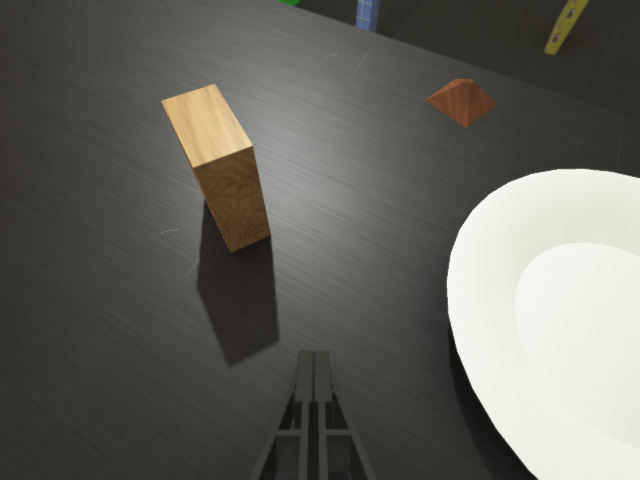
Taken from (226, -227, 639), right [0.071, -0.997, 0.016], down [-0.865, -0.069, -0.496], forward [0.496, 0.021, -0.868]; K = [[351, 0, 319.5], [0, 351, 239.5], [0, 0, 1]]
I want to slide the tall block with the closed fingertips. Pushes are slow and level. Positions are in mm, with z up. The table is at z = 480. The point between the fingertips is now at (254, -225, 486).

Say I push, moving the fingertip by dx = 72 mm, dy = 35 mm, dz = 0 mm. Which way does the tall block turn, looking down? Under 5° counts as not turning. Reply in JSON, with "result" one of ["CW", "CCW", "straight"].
{"result": "CCW"}

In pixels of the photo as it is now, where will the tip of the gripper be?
(258, 213)

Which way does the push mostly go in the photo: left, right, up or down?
up

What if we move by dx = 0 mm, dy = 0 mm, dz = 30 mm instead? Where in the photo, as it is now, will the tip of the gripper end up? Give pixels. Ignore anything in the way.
(313, 345)
